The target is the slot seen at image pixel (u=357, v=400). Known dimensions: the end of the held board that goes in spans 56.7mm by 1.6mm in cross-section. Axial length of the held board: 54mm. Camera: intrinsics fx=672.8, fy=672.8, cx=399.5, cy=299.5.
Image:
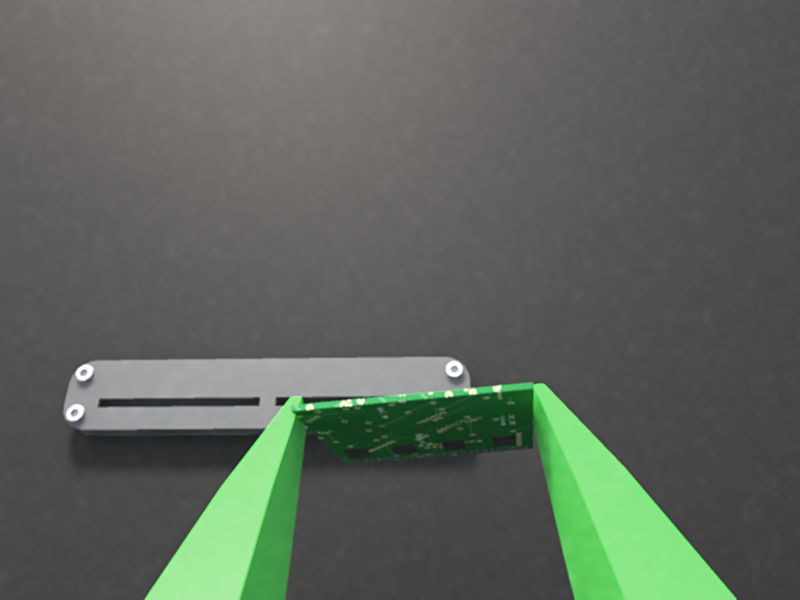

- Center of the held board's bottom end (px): (437, 454)
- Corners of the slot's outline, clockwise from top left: (275, 397), (440, 395), (440, 404), (275, 405)
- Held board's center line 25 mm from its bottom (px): (426, 431)
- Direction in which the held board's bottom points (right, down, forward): [0.17, 0.44, 0.88]
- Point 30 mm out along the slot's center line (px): (348, 370)
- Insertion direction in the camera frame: [0.04, 0.45, 0.89]
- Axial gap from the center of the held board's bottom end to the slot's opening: 25.0 mm
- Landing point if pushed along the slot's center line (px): (436, 472)
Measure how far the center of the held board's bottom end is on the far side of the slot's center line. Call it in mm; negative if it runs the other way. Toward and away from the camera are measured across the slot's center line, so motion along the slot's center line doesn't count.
-29.6
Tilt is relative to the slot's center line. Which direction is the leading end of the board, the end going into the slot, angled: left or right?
right
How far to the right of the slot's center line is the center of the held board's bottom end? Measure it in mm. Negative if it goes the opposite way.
+22.9
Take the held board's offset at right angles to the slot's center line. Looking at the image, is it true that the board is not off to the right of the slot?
No
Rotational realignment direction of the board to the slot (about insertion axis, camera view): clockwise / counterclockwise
clockwise
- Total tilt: 8 deg
